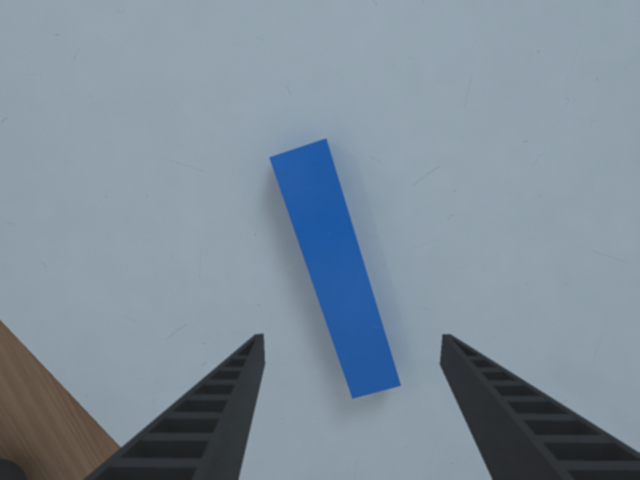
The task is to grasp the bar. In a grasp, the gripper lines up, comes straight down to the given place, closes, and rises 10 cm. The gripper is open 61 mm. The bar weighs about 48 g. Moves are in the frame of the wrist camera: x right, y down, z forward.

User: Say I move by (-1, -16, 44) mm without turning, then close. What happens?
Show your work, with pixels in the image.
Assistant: Open fingertips: (277, 286) and (406, 286)
Their height above the table: 24 mm
Way in: clear.
Between the pads: nothing. They close 10 mm short of it.
Answer: The fingers miss it, and close on air.

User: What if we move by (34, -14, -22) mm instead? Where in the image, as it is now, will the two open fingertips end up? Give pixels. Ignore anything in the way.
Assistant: (373, 323) and (589, 323)

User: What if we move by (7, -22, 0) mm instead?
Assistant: (285, 287) and (462, 287)

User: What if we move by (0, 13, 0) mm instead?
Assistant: (264, 386) and (440, 387)

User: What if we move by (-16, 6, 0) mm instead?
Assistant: (219, 366) and (395, 366)
